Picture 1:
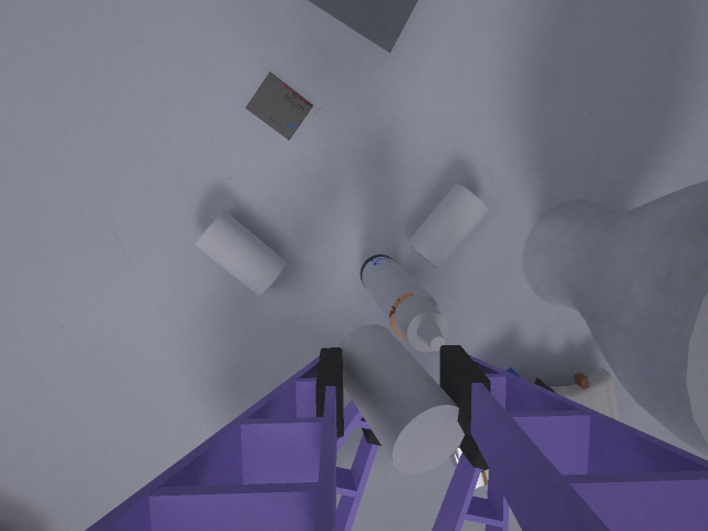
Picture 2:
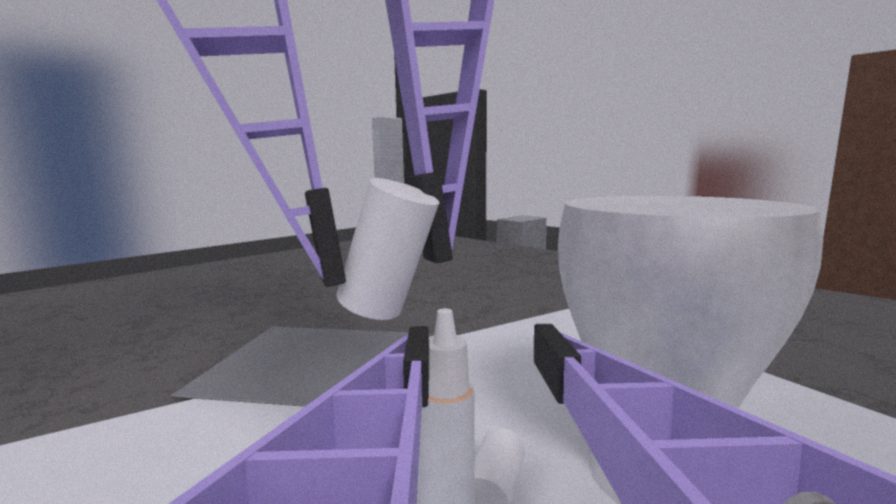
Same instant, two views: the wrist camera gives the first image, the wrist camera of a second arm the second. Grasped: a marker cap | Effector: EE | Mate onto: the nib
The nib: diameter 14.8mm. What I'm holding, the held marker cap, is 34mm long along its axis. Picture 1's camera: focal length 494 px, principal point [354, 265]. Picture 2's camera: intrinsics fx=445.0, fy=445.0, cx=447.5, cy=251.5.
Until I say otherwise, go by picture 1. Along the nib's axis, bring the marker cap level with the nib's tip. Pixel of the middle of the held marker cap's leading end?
[360, 346]
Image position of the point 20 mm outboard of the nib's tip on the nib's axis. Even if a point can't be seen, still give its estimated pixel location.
[462, 373]
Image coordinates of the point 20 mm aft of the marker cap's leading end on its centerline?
[399, 400]
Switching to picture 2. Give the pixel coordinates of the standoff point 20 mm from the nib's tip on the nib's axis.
[443, 246]
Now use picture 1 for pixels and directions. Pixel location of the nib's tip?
[437, 344]
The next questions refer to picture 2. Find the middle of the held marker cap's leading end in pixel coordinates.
[369, 302]
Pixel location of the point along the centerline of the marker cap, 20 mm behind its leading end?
[389, 238]
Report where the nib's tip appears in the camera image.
[444, 311]
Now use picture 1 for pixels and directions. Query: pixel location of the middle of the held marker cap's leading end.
[363, 353]
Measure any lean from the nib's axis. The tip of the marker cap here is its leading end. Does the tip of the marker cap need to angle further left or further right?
Further right
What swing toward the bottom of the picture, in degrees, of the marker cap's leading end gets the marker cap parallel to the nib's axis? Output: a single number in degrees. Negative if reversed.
+13
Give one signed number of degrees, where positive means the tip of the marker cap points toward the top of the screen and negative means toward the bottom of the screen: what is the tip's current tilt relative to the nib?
13
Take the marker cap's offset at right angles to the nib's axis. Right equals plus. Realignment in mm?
22.7 mm
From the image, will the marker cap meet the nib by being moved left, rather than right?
No
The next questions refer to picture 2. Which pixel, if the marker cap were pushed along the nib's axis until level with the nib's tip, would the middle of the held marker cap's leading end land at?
[370, 320]
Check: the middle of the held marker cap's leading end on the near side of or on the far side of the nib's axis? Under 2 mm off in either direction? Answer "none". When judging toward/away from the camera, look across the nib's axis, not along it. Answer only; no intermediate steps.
near side
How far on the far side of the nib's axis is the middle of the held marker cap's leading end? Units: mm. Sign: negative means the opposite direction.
-5.3
